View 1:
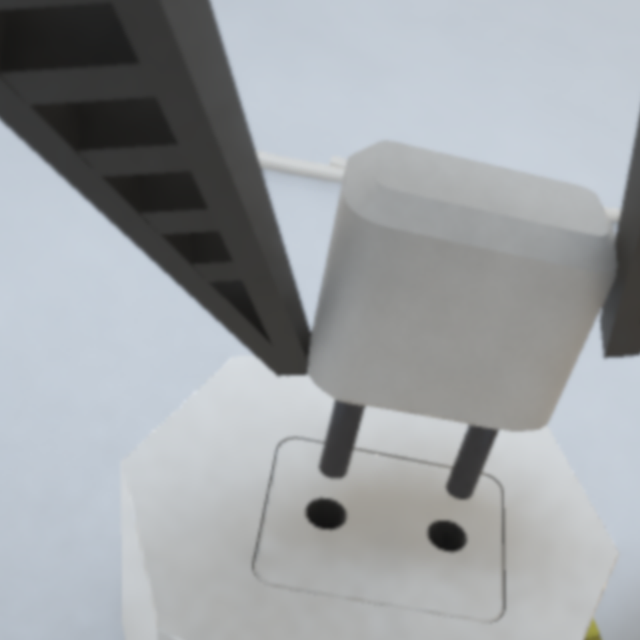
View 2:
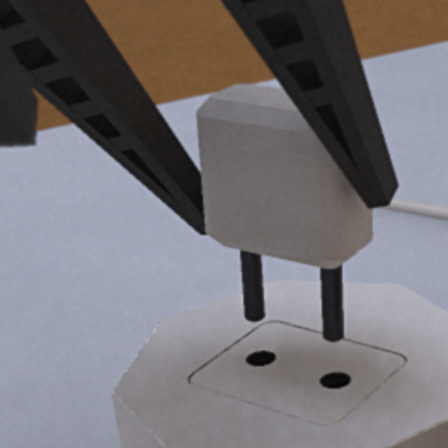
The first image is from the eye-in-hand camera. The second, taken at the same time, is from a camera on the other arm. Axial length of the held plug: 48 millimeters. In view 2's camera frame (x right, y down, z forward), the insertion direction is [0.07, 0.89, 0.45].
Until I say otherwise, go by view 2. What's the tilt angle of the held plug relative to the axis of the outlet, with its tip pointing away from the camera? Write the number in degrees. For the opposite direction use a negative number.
-2
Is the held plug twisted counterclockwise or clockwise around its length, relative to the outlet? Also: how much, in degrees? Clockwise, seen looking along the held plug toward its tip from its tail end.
counterclockwise, 3 degrees
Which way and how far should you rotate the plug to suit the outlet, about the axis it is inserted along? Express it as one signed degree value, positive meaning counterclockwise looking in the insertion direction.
-3°
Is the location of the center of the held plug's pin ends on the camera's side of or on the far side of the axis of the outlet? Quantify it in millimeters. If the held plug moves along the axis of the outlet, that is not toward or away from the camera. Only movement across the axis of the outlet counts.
far side, 1 mm
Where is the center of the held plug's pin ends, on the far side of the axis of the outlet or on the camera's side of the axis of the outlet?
far side
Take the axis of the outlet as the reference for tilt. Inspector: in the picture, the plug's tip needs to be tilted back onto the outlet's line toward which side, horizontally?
Right
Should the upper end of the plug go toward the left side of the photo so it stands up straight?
Yes
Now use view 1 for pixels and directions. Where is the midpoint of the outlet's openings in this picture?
(387, 524)
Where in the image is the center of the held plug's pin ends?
(396, 481)
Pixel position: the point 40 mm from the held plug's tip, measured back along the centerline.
(472, 248)
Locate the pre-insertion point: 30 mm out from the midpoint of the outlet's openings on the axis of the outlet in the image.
(432, 381)
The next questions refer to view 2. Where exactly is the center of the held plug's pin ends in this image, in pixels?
(293, 328)
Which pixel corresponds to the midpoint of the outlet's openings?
(297, 369)
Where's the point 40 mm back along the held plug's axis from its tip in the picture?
(283, 139)
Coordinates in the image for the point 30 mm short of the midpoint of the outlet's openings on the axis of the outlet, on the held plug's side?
(283, 237)
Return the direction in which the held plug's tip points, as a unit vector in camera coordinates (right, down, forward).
[0.03, 0.90, 0.43]
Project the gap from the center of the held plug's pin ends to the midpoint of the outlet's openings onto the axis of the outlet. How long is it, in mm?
9 mm
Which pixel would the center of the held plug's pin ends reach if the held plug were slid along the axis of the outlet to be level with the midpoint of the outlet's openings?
(297, 366)
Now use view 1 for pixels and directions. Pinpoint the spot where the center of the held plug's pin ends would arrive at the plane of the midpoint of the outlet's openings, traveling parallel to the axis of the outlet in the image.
(384, 520)
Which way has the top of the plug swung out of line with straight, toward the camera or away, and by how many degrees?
Away from the camera, 3°
